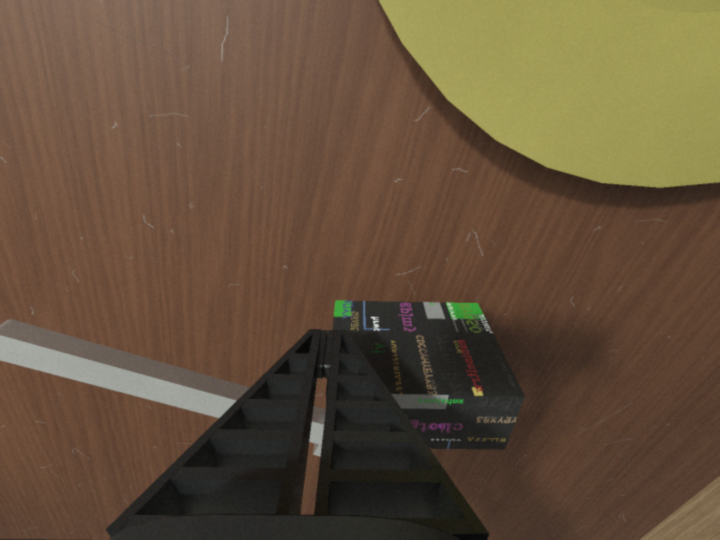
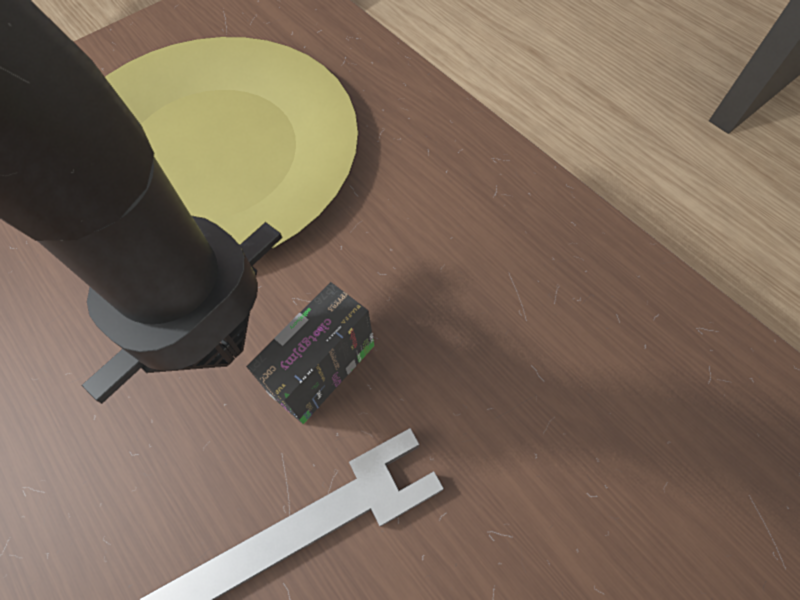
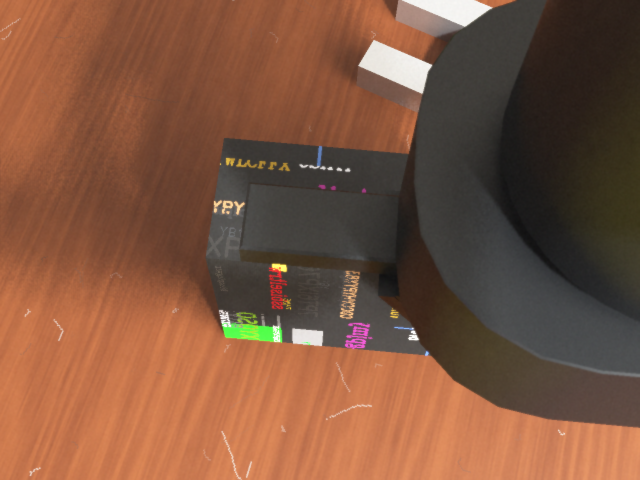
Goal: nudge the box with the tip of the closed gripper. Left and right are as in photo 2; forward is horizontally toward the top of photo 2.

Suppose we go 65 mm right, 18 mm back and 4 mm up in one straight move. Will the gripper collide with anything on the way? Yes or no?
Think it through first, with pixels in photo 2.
Path of the gripper's tip: [232, 355] to [331, 380]
Height above the table: 49 mm to 53 mm
After 15 mm, a finger hits the box at [265, 346].
Answer: Yes
